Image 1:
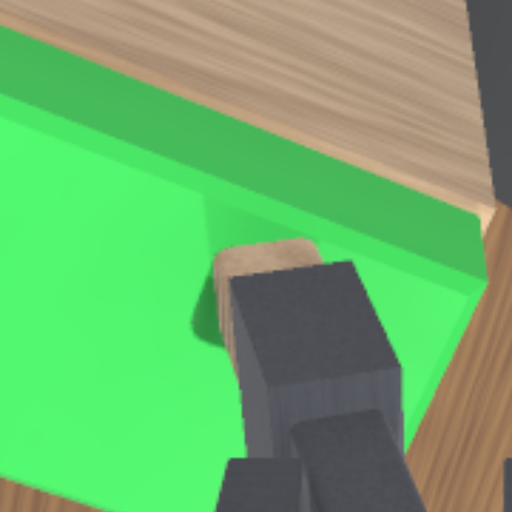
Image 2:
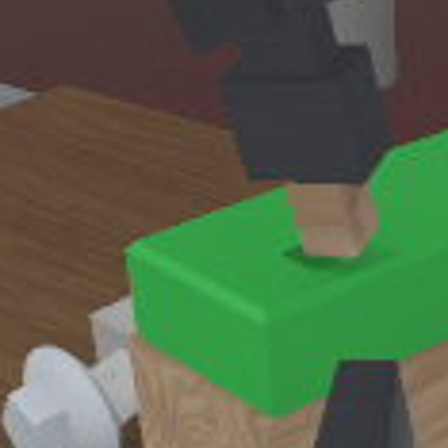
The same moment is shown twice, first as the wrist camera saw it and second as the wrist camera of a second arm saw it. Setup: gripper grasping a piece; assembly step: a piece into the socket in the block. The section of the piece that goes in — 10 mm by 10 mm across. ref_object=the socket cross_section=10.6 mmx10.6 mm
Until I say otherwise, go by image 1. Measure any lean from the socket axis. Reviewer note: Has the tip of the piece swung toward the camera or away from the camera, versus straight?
The tip has swung 3° toward the camera.
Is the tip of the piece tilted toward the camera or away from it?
toward
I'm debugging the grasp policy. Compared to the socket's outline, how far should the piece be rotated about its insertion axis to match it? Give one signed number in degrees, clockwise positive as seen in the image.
25°
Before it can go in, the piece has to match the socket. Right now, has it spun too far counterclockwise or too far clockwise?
counterclockwise
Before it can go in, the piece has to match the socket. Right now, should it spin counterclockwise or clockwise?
clockwise
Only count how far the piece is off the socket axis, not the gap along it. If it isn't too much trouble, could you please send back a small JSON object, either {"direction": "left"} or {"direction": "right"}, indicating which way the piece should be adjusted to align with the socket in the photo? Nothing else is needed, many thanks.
{"direction": "left"}
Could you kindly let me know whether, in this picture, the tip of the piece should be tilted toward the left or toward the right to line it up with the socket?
The tip should be tilted toward the right.
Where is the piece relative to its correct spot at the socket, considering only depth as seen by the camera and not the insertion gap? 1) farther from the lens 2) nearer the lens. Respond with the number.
2
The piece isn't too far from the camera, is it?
No, it isn't.
